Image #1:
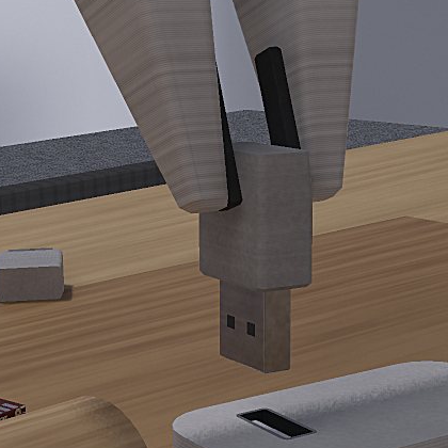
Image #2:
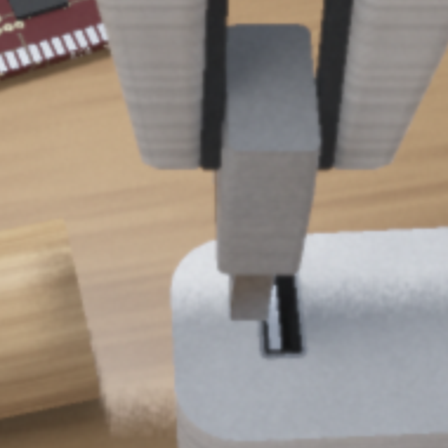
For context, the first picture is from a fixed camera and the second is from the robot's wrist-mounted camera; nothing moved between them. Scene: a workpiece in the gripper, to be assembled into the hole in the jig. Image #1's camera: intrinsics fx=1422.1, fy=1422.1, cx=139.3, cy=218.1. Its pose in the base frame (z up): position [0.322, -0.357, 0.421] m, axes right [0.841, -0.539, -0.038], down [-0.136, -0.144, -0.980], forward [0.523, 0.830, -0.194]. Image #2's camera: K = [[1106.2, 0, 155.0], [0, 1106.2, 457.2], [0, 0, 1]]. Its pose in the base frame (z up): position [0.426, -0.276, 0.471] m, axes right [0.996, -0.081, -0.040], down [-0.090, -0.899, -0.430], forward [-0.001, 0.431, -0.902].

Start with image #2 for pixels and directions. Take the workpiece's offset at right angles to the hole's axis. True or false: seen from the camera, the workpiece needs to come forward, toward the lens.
False
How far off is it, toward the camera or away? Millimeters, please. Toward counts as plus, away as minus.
+2.6 mm
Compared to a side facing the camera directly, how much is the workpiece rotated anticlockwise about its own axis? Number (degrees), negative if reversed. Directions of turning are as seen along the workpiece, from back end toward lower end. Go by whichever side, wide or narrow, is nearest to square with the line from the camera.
8
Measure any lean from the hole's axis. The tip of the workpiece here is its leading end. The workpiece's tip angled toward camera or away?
toward
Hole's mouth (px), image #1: (275, 423)
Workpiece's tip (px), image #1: (254, 362)
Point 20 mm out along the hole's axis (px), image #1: (272, 290)
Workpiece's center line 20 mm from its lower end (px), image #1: (254, 223)
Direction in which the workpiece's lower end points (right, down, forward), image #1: [0.01, 0.99, 0.15]
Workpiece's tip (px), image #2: (247, 279)
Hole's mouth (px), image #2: (280, 313)
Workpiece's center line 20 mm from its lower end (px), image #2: (261, 163)
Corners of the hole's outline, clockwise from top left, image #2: (258, 274), (294, 272), (302, 353), (265, 355)
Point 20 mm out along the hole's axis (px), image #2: (291, 215)
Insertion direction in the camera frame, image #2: [0.04, 0.43, 0.90]
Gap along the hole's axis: 10.6 mm
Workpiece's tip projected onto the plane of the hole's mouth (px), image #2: (244, 327)
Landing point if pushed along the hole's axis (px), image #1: (256, 433)
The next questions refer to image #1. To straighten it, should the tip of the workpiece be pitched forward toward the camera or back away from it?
The tip should be pitched back away from the camera.
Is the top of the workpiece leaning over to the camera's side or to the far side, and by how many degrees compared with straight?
To the far side, 2 degrees.
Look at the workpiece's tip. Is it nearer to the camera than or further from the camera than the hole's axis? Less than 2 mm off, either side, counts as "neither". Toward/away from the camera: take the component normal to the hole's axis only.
Nearer
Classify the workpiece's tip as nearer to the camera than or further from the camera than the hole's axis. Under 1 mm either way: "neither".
Nearer
